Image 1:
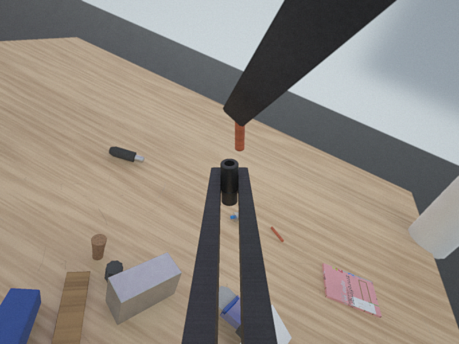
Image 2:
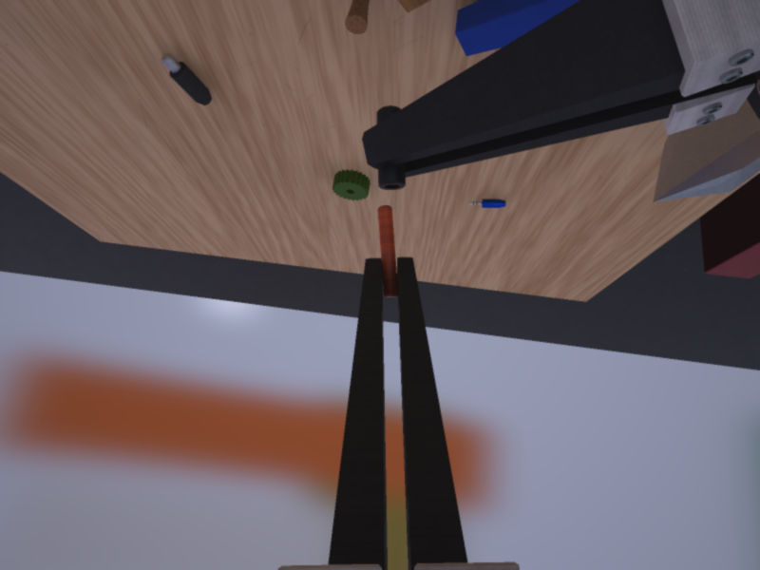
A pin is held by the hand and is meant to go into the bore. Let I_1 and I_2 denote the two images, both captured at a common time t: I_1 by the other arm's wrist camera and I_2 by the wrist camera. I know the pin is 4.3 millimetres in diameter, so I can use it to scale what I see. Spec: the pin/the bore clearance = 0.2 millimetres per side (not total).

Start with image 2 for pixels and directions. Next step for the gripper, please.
Tilt the pin's rear end 2 degrees to the left, pivoting on its tip. Move the pin 2.4 mm to the right and 3.9 mm away from the viewer. Then guide it straight in.
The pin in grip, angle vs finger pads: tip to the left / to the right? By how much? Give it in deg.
2 degrees left
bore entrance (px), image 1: (229, 163)
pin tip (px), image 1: (239, 149)
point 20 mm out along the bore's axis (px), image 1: (229, 123)
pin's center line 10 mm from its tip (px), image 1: (239, 130)
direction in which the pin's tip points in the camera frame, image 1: [0.01, 0.77, 0.64]
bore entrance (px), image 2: (392, 186)
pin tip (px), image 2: (384, 206)
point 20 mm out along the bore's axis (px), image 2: (393, 251)
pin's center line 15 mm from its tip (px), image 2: (388, 256)
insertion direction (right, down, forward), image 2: [-0.03, -1.00, 0.06]
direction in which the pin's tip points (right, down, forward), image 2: [-0.07, -1.00, 0.07]
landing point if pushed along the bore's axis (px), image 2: (384, 183)
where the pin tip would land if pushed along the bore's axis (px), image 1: (239, 162)
